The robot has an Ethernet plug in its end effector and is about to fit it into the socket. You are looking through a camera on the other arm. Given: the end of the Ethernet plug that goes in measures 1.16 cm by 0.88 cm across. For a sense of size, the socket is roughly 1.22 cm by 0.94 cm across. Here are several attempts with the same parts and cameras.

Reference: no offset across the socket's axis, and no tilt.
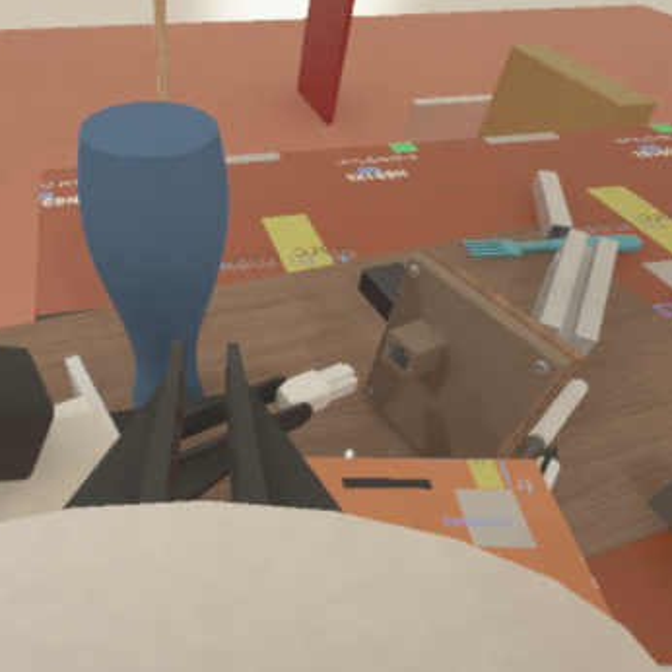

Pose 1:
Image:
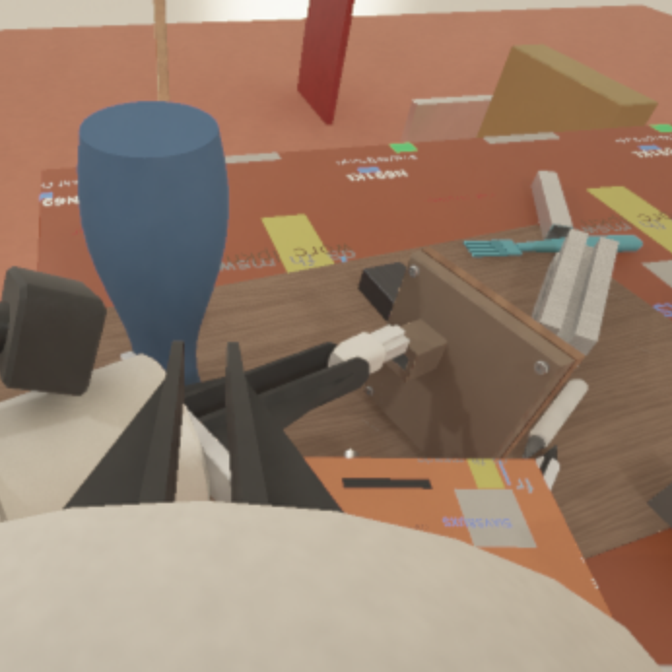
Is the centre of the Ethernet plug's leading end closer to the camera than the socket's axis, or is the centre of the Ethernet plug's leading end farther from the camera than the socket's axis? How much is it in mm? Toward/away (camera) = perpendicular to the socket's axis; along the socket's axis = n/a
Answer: 10.4 mm closer
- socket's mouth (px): (397, 356)
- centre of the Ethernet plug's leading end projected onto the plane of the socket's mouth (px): (406, 334)

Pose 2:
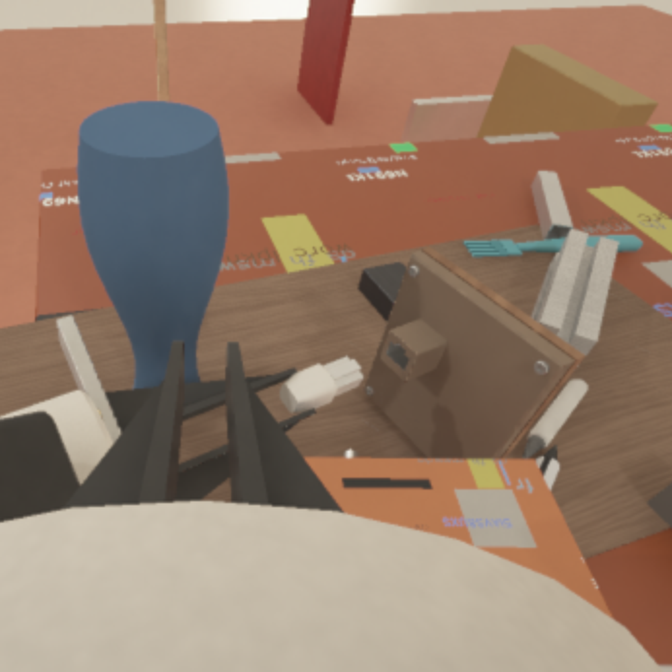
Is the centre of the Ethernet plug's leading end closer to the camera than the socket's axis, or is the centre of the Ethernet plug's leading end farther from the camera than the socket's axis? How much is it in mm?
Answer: 6.4 mm closer
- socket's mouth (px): (397, 356)
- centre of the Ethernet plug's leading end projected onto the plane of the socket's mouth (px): (405, 349)

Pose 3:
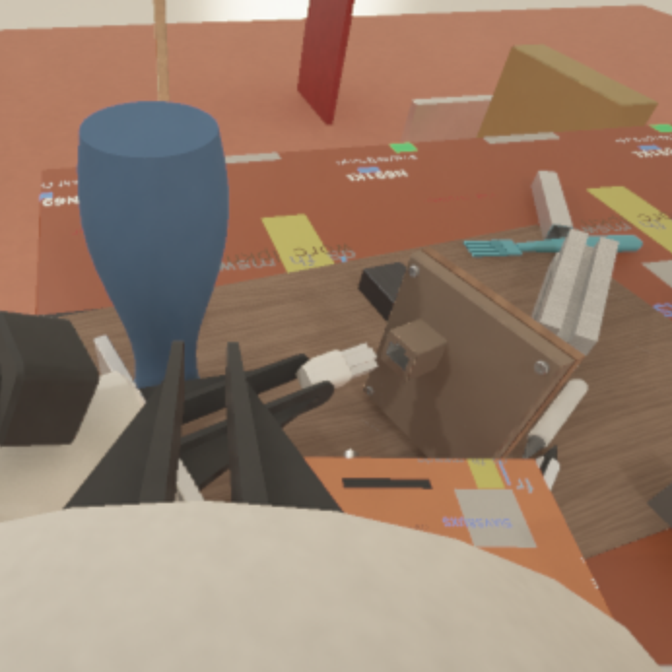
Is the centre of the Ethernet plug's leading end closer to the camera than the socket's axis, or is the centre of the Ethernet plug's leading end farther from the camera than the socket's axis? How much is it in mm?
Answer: 2.0 mm farther
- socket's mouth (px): (397, 356)
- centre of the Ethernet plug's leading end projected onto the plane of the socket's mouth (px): (391, 348)

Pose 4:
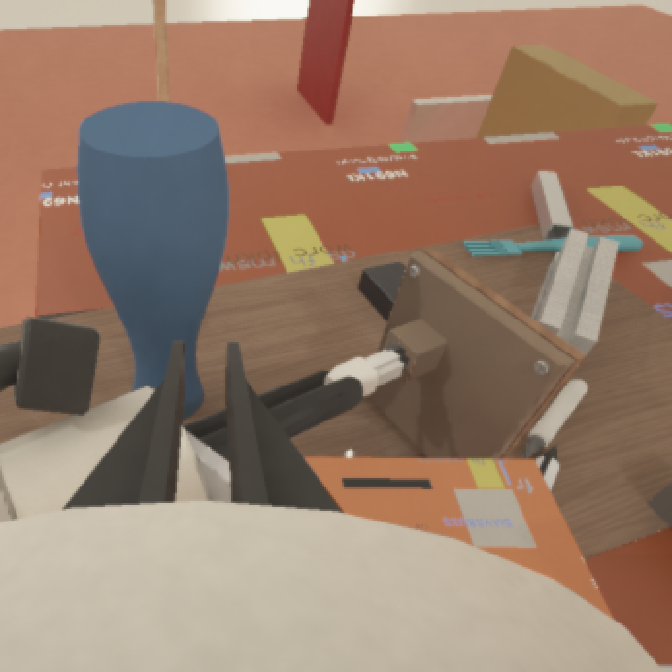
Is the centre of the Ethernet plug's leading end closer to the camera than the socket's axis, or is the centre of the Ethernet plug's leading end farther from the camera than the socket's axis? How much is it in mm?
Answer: 0.7 mm farther
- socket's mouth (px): (397, 356)
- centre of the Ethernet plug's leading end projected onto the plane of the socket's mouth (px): (398, 360)

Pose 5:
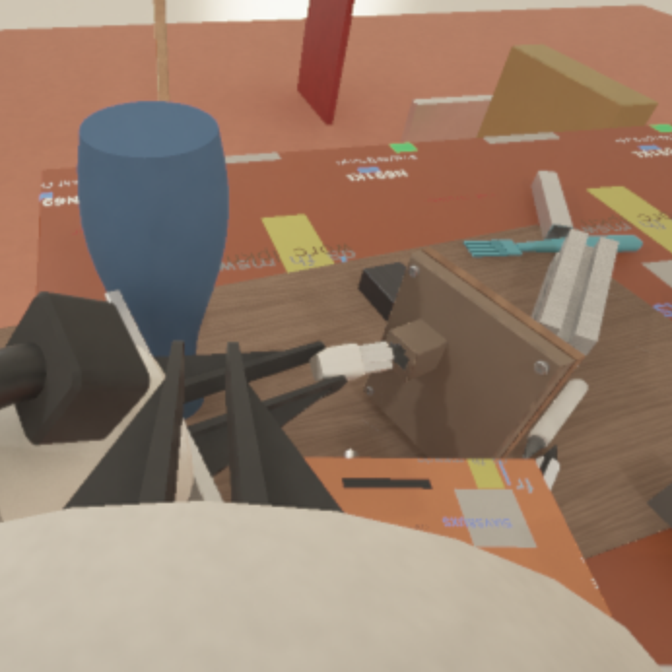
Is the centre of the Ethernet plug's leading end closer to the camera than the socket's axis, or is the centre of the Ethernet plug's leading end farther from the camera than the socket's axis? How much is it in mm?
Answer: 3.6 mm closer
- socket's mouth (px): (397, 356)
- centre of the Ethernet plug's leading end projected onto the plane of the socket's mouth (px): (400, 350)

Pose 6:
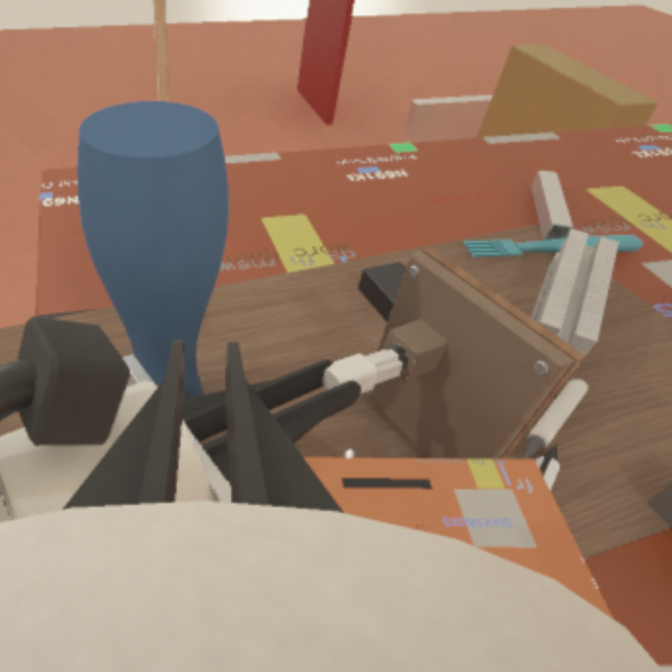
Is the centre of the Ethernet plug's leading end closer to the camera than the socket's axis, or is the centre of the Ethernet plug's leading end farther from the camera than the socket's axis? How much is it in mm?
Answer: 0.7 mm farther
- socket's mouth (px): (397, 356)
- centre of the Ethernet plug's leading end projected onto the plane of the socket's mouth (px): (398, 359)

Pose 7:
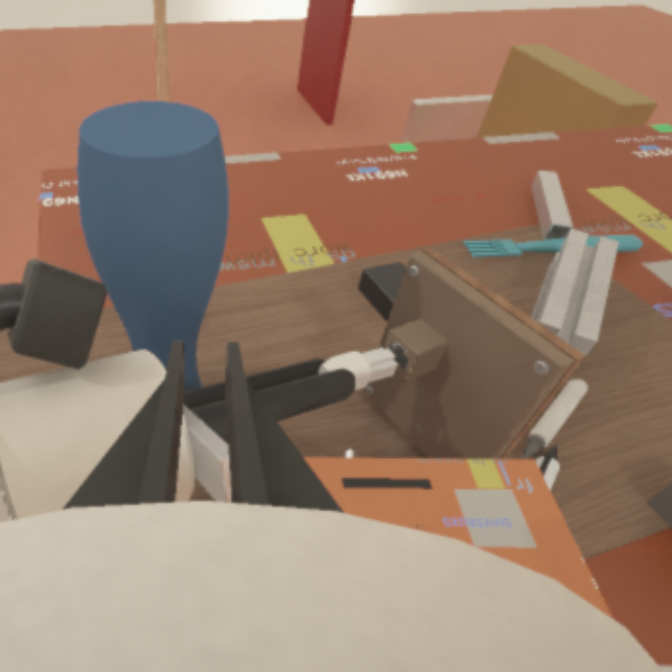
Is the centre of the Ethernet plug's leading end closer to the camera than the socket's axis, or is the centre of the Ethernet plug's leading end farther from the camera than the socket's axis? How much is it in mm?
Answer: 3.2 mm farther
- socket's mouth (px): (397, 356)
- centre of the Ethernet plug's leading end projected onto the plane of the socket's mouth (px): (393, 359)
